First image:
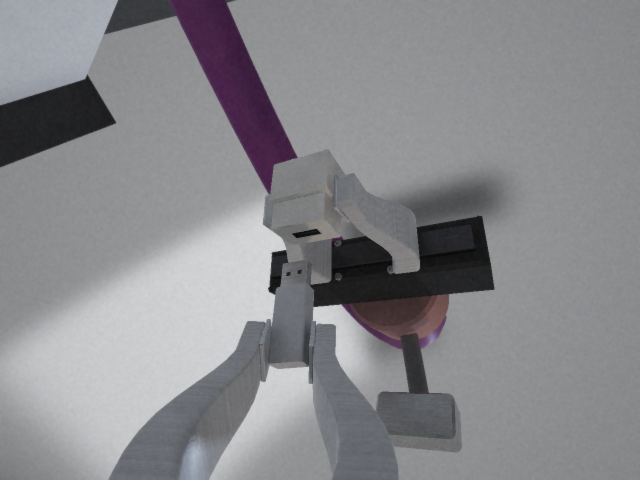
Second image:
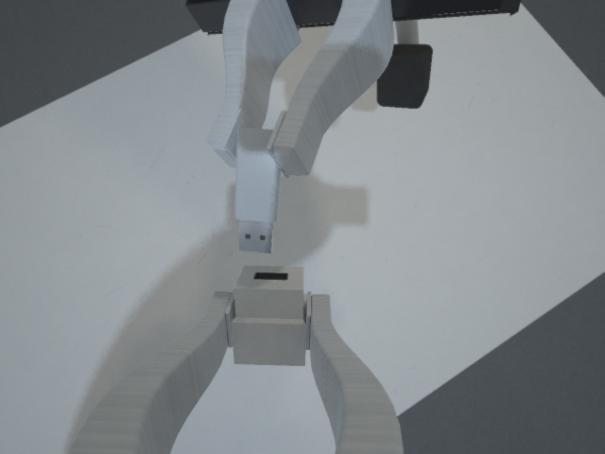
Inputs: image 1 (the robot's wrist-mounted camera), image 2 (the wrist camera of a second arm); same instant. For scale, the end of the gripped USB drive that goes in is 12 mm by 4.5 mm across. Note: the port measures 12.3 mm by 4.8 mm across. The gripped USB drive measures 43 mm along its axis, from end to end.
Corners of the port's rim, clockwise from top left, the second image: (256, 272), (287, 273), (286, 279), (254, 278)
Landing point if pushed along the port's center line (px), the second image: (256, 279)
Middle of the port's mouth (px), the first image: (306, 233)

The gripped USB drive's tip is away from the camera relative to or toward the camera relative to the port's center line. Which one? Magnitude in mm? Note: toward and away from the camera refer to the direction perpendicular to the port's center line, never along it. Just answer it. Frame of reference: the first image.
Away, 5.0 mm

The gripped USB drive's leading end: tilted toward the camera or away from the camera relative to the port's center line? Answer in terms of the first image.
Away

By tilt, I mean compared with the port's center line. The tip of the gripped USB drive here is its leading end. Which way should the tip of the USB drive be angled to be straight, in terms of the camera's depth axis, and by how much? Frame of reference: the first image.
Toward the camera, 6.8°
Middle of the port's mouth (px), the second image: (271, 276)
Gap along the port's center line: 12.3 mm
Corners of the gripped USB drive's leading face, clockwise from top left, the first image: (282, 263), (307, 258), (312, 263), (287, 268)
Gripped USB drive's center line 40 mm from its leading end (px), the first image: (289, 357)
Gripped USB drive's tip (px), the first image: (297, 263)

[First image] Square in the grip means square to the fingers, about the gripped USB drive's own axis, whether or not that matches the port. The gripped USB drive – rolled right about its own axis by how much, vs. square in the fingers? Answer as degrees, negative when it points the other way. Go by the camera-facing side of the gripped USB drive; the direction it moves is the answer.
-22.7
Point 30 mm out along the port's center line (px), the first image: (301, 300)
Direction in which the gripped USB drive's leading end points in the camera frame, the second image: [-0.08, 0.96, 0.26]
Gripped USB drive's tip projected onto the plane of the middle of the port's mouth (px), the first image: (299, 238)
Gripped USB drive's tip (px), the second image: (255, 250)
